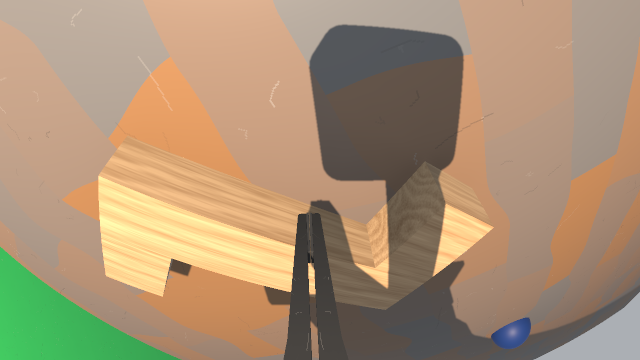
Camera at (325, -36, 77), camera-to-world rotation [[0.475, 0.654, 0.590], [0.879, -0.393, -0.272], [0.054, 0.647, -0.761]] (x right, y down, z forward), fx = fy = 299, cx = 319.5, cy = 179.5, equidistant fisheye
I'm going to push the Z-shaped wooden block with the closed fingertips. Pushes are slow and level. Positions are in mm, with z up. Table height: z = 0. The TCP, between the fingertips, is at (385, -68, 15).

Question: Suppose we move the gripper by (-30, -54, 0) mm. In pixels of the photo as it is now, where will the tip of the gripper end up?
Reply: (130, 218)

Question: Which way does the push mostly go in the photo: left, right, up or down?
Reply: left

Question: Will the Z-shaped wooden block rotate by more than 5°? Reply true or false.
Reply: true

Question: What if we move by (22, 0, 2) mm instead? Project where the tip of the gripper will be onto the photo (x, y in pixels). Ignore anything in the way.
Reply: (340, 258)

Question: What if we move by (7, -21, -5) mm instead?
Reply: (268, 240)
